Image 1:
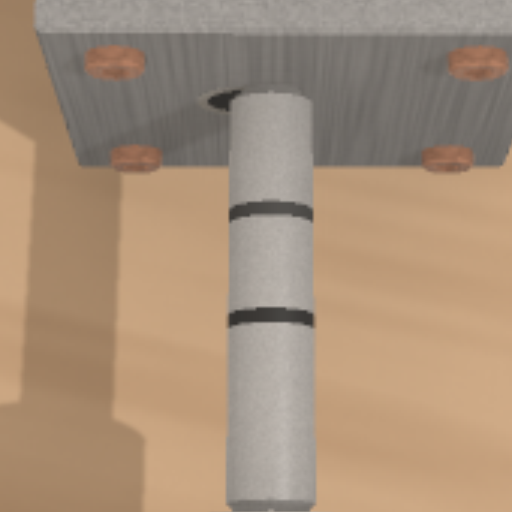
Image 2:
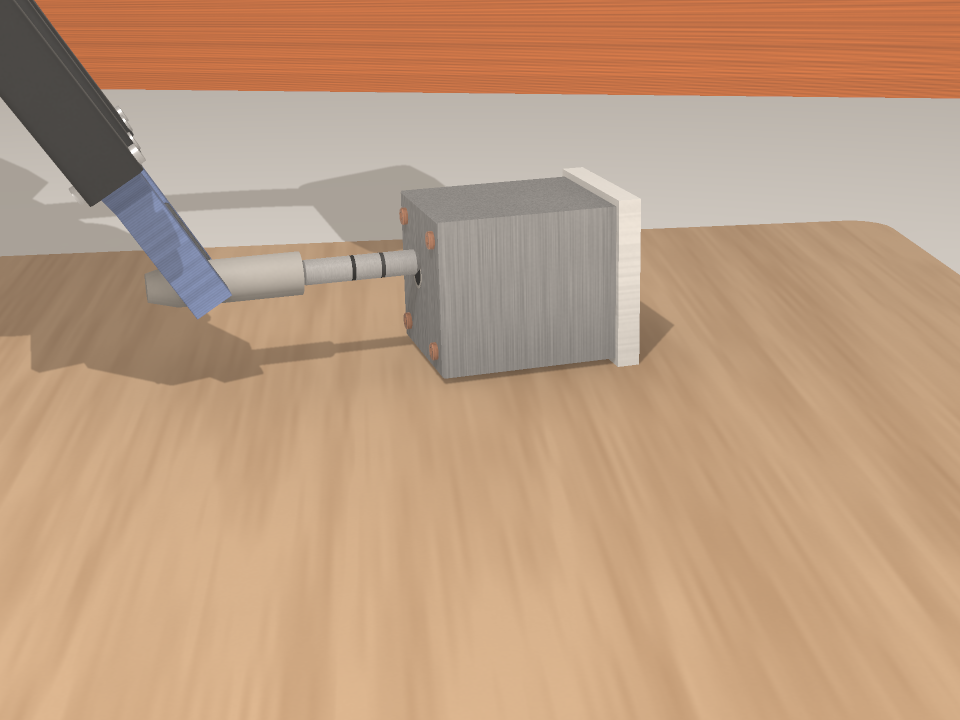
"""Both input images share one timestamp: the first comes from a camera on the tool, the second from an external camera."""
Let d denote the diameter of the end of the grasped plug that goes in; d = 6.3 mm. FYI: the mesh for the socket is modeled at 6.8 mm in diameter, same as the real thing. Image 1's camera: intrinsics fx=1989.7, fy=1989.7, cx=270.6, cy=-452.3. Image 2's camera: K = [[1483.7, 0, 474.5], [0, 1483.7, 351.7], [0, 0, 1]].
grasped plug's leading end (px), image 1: (271, 91)
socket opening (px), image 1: (250, 101)
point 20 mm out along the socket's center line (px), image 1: (248, 371)
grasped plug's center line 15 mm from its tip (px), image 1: (271, 294)
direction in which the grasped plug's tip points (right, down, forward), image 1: [0.00, -0.86, 0.51]
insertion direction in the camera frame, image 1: [0.00, -0.86, 0.51]
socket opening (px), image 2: (417, 272)
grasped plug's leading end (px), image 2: (417, 261)
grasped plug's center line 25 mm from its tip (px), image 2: (320, 271)
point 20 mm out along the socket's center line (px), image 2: (340, 280)
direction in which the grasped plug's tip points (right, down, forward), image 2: [0.96, -0.11, 0.26]
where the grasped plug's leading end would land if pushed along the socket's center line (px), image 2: (418, 261)
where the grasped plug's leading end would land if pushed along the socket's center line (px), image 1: (271, 89)
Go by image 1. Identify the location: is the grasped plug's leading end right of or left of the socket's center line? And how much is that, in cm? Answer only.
0.16 cm right
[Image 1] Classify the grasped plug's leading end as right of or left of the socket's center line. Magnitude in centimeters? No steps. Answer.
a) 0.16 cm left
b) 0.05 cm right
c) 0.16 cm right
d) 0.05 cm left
c
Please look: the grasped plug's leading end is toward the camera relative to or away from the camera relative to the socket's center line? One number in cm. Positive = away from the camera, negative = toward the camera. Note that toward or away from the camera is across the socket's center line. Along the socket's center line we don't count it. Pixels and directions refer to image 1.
-0.33
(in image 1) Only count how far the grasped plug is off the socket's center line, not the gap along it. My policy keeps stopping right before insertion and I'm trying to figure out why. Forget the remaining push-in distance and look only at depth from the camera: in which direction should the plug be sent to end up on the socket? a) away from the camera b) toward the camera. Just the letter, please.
a
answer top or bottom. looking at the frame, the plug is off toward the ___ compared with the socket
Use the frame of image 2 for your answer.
top
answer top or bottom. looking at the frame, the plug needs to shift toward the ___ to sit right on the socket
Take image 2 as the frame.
bottom
